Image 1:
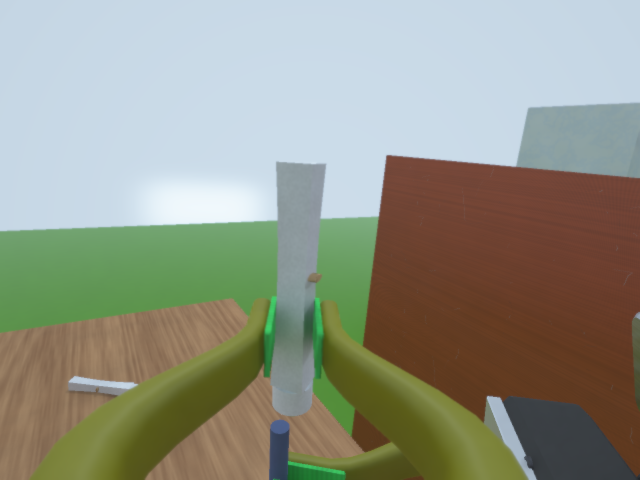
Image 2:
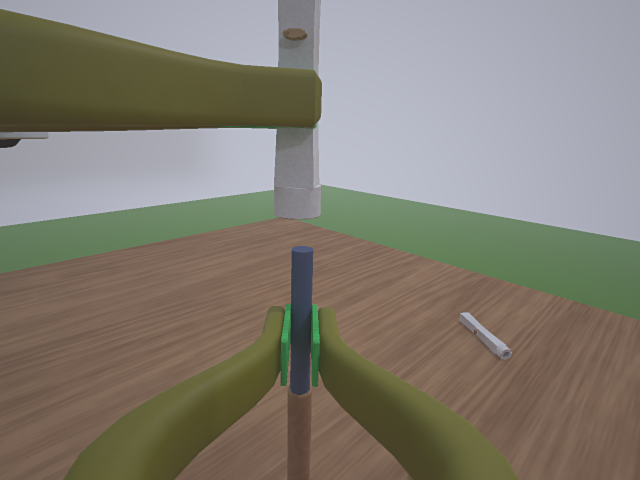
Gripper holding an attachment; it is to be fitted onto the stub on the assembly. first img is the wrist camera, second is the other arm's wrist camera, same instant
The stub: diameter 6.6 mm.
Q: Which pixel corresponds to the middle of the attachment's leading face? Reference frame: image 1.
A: [292, 403]
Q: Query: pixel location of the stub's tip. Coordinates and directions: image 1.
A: [279, 426]
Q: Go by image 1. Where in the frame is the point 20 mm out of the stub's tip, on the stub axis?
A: [281, 374]
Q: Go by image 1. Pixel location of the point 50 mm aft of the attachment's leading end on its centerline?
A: [298, 257]
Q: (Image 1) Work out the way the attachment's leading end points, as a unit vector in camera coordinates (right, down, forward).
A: [-0.05, 0.98, 0.22]
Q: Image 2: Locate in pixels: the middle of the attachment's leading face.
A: [297, 214]
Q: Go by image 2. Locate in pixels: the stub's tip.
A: [302, 249]
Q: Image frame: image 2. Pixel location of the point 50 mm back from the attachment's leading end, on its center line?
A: [299, 16]
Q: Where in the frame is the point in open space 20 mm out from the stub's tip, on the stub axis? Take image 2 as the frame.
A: [303, 182]
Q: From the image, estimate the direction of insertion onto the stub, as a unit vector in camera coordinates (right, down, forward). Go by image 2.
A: [-0.02, 0.97, 0.25]
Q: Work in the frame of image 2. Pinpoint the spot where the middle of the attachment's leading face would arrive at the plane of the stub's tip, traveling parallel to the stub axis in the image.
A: [296, 253]
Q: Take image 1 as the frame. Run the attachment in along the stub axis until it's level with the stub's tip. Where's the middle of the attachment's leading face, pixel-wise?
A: [290, 432]
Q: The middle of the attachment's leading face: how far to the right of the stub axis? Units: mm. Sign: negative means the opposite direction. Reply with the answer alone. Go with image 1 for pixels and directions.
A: 4
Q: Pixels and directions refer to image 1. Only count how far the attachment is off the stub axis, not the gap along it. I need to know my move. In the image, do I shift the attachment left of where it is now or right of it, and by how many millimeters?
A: Left of it, 4 mm
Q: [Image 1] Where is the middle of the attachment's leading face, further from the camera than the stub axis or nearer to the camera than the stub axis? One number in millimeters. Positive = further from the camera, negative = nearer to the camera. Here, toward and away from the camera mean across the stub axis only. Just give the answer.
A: -3
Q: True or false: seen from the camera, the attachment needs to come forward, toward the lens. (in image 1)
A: False
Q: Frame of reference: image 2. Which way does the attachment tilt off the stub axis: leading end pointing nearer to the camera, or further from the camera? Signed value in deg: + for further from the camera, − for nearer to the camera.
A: 0.1
